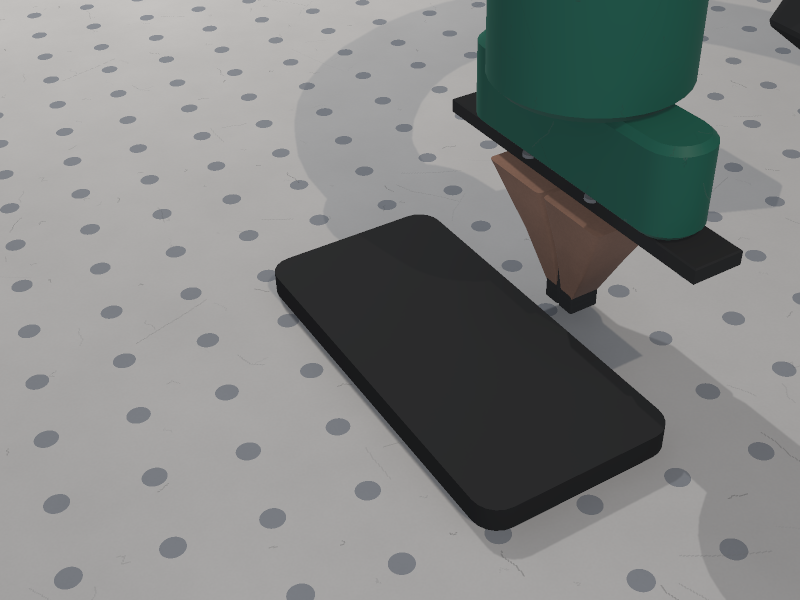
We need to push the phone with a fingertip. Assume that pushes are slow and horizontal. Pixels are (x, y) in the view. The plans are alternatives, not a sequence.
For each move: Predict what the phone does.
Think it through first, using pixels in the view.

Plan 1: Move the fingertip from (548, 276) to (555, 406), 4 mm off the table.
Center of mass: (452, 347)
Looking along the push, its line passes 35 mm left of the center of mass.
Pushing on the left turns it clockwise.
Answer: It slides, and turns clockwise by about 20° (seen from above).

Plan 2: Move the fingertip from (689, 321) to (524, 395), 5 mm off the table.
Center of mass: (452, 347)
Looking along the push, its line passes 34 mm left of the center of mass.
Pushing on the left turns it clockwise.
Answer: It slides, and turns clockwise by about 20° (seen from above).

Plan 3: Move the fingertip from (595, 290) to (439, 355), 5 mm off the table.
Center of mass: (452, 347)
Looking along the push, its line passes 1 mm left of the center of mass.
That leaves almost no lever to turn it.
Answer: It slides along with almost no turn.

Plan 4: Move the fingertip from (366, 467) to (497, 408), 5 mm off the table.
Center of mass: (452, 347)
Looking along the push, its line passes 35 mm right of the center of mass.
Pushing on the right turns it counterclockwise.
Answer: It slides, and turns counterclockwise by about 20° (seen from above).

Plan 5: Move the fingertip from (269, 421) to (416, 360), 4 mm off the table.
Center of mass: (452, 347)
Looking along the push, its line passes 1 mm left of the center of mass.
That leaves almost no lever to turn it.
Answer: It slides along with almost no turn.
